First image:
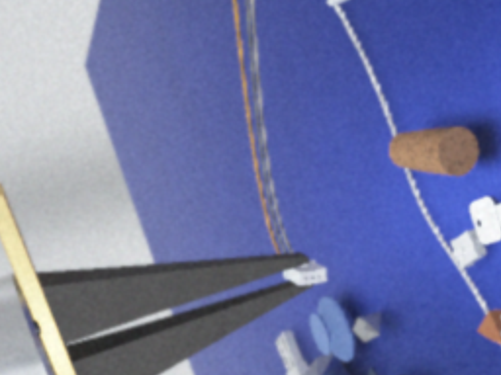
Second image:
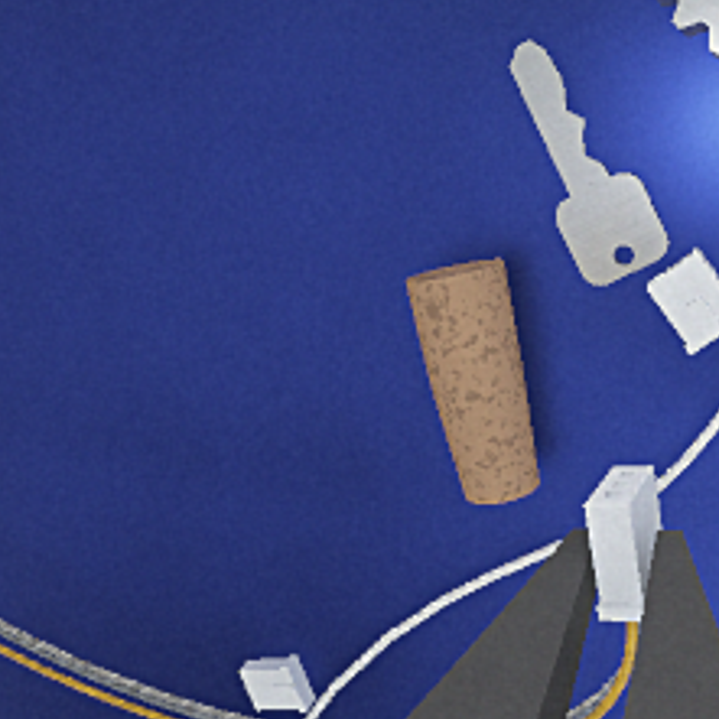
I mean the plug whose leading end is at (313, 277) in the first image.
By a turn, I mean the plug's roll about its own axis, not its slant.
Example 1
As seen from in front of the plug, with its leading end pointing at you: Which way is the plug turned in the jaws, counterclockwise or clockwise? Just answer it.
clockwise

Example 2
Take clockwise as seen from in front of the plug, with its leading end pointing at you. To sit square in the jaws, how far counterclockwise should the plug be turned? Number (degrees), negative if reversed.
10
